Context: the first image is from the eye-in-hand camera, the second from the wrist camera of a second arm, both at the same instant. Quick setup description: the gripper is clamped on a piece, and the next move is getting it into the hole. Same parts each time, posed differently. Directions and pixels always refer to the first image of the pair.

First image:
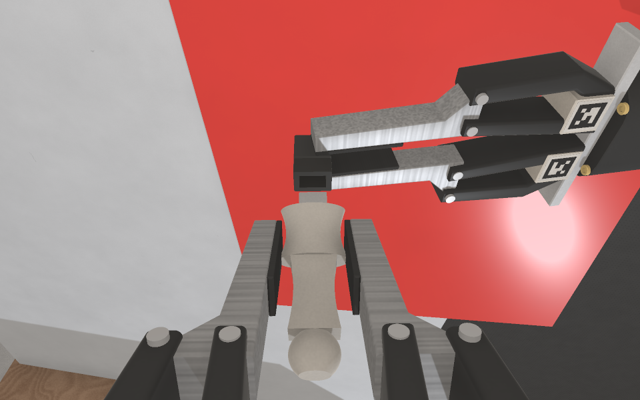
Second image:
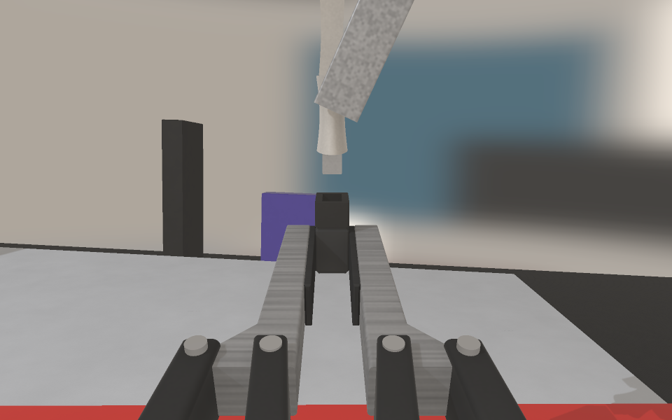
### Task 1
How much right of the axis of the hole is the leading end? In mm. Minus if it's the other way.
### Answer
0

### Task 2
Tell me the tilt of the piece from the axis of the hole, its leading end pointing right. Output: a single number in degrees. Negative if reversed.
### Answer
0

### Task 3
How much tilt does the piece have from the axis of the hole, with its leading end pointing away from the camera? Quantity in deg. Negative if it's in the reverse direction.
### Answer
0

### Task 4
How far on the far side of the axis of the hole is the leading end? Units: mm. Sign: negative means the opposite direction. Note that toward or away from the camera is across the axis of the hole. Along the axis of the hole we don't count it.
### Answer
0

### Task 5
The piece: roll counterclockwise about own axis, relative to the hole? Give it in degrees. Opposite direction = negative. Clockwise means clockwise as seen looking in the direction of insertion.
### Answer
0

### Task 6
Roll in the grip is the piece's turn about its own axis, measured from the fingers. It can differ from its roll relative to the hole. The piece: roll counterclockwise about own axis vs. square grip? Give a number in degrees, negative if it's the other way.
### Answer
0

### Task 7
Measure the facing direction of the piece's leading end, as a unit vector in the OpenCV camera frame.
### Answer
[-0.01, -0.73, 0.68]

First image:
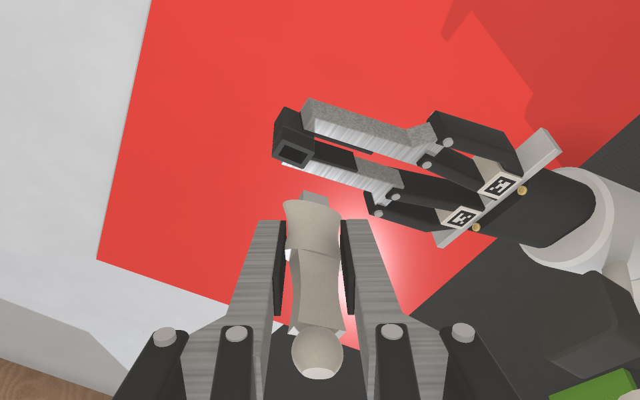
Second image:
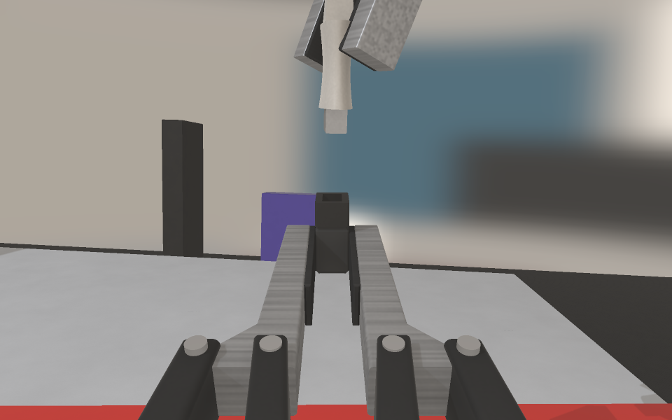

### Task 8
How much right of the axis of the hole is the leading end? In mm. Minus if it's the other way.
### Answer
8

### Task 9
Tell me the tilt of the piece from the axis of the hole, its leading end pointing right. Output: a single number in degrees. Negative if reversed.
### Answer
-1

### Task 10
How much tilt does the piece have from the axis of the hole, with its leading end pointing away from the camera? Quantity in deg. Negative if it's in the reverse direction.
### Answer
1

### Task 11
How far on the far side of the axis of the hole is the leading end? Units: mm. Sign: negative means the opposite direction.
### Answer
3

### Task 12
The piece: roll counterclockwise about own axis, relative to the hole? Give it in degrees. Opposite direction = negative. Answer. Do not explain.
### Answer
4

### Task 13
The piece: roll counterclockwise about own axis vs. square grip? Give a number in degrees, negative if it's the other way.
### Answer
-25

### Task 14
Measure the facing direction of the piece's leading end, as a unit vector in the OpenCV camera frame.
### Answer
[-0.03, -0.71, 0.71]

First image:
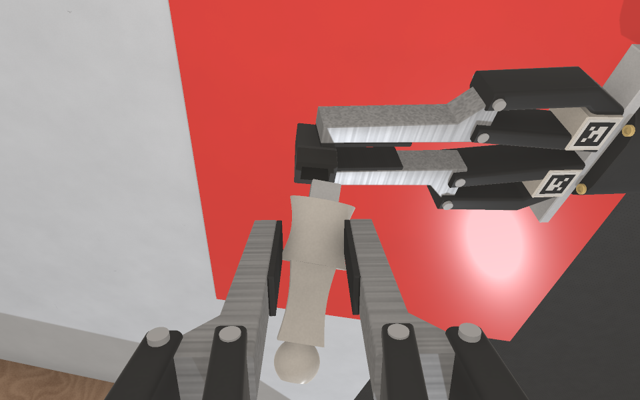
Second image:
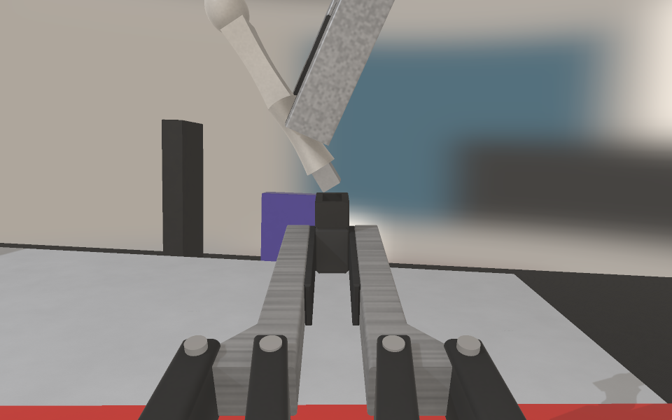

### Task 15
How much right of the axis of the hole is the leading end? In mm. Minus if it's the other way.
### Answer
4

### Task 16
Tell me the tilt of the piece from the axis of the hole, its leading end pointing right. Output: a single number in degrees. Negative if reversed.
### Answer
11

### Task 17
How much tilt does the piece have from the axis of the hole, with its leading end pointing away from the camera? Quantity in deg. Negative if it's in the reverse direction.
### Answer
-30

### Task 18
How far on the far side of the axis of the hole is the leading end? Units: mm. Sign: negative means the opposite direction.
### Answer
0

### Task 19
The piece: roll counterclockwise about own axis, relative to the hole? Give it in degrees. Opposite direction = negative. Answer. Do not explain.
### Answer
-1

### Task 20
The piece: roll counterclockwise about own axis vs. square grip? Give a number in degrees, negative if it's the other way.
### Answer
-6

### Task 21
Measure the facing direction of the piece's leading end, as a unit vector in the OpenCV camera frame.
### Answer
[0.16, -0.96, 0.22]

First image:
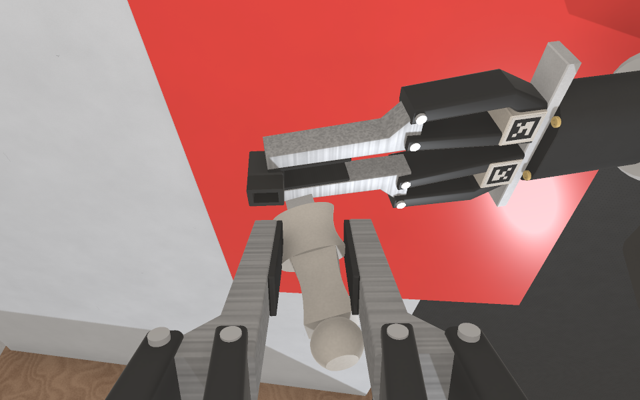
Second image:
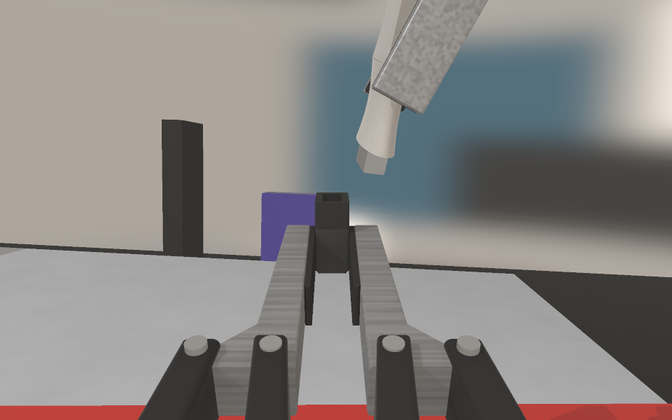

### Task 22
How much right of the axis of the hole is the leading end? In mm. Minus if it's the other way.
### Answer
14

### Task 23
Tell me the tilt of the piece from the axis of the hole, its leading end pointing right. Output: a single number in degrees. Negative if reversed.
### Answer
-8

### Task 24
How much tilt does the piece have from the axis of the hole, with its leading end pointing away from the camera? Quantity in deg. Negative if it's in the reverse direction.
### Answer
11

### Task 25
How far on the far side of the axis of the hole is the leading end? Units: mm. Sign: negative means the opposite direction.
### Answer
-12

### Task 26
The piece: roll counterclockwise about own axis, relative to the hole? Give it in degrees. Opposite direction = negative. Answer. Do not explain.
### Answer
9

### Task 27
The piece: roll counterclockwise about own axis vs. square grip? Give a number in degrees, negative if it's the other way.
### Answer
11

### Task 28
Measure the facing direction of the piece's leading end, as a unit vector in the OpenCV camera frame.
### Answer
[-0.20, -0.63, 0.75]

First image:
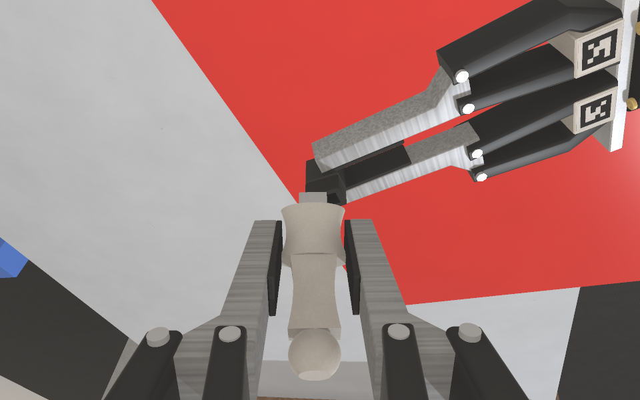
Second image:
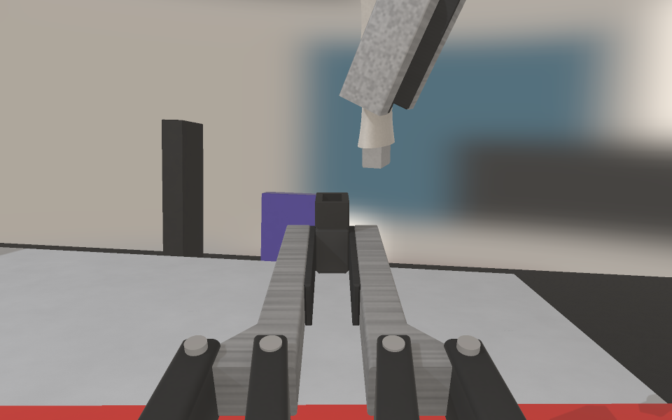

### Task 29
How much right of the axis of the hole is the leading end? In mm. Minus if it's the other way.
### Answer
-5

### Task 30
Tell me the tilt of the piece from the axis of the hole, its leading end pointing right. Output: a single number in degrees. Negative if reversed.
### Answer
-1

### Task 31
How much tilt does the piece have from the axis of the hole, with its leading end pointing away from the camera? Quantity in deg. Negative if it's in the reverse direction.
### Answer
0

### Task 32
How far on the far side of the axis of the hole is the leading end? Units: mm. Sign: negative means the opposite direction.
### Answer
-13

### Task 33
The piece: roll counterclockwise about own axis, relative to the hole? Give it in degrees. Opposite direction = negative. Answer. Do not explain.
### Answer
-22

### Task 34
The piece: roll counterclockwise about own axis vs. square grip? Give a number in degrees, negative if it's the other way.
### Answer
0

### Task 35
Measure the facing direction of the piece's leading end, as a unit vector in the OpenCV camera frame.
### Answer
[-0.01, -0.73, 0.68]
